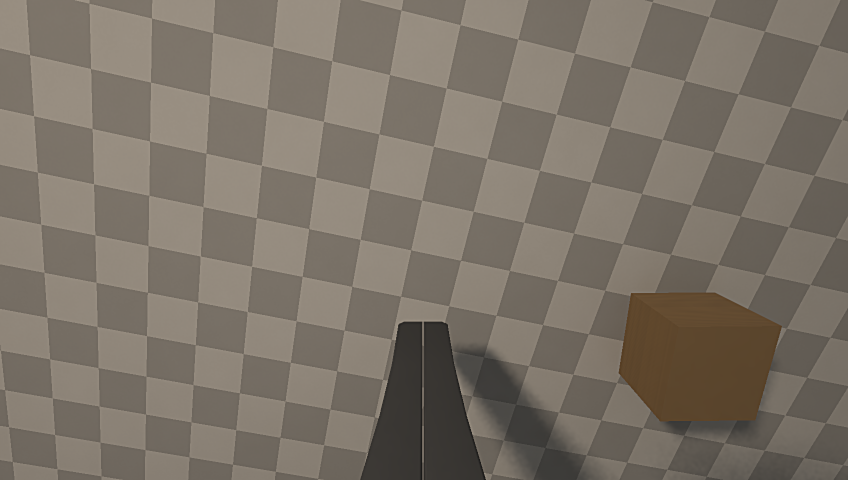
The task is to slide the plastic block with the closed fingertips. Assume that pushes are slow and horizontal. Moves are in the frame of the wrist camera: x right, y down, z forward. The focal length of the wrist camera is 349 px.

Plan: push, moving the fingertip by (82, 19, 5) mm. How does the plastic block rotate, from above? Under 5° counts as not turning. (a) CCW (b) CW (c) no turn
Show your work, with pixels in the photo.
The push goes from (423, 327) to (701, 388).
In the photo, it goes mostly right.
The center of mass is at (689, 352). Projected to the push's height, it's at (701, 362).
The push's line passes below the center of mass.
Pushing right, below the center of mass, turns it counterclockwise.
Answer: a

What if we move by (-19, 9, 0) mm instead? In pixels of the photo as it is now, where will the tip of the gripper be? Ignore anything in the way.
(353, 361)

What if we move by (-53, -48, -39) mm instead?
(100, 97)

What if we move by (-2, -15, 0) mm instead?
(415, 273)

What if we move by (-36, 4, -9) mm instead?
(281, 350)

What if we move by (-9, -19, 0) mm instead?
(391, 259)
